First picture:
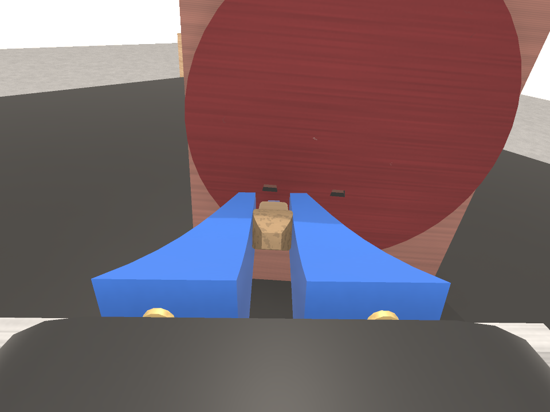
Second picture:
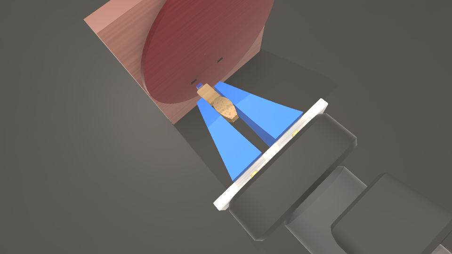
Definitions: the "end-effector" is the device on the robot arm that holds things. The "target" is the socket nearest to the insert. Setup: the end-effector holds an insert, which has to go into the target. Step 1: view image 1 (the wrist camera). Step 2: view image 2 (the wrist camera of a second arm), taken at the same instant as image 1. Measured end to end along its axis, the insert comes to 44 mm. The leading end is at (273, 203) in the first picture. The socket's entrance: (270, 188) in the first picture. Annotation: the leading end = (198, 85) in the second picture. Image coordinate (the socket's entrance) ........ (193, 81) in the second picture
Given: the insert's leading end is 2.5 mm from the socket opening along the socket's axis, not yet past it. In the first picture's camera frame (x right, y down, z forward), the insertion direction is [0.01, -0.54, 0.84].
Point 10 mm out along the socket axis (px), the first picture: (269, 202)
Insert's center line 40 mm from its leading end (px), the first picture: (271, 236)
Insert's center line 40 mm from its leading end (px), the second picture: (231, 115)
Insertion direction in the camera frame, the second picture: [-0.68, -0.70, 0.21]
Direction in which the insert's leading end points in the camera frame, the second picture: [-0.61, -0.59, 0.53]
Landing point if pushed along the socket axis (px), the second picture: (196, 83)
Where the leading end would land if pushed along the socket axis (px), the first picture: (273, 200)
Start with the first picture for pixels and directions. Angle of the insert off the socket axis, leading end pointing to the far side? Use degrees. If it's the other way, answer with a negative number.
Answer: 20
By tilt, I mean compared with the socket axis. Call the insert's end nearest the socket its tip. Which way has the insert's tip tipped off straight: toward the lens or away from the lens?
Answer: Away from the lens, by 20°.
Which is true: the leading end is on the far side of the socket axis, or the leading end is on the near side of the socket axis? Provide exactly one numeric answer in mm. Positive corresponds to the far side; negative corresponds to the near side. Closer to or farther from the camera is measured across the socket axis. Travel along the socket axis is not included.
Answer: 5.3
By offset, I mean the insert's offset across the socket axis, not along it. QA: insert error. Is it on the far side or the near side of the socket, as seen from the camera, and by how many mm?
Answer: Far side, 5.3 mm
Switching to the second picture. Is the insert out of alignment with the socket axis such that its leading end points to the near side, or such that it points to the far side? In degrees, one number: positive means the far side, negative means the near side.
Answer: 19
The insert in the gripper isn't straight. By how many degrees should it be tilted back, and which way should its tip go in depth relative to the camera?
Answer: 19°, tip toward the camera
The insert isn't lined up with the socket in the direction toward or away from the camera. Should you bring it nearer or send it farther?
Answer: Nearer
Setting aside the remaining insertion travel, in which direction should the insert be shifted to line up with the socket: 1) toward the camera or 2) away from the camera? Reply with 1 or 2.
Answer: 1
